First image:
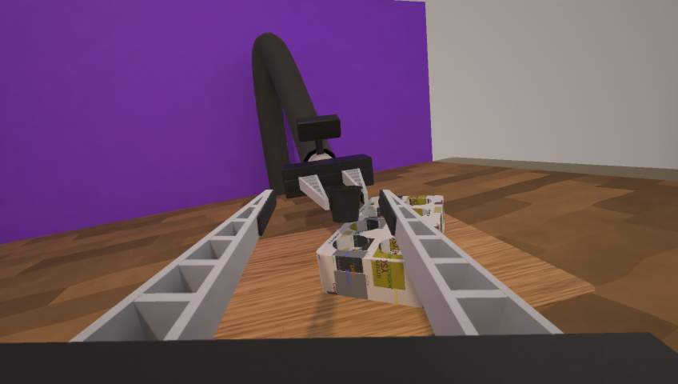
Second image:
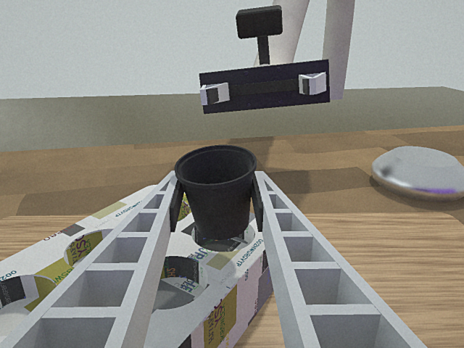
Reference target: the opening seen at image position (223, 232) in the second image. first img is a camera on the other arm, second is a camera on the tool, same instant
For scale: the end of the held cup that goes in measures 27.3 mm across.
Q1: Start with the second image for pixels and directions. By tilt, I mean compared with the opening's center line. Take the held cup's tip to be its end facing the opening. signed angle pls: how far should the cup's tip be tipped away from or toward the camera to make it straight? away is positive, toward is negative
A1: -7°
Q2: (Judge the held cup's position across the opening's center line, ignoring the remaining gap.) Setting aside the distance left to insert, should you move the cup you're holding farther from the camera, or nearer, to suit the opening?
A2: Farther
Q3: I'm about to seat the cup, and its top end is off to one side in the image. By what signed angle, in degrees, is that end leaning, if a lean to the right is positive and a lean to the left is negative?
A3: -6°
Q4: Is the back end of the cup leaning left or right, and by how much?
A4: Left, 6°
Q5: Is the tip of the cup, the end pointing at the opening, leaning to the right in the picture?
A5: Yes
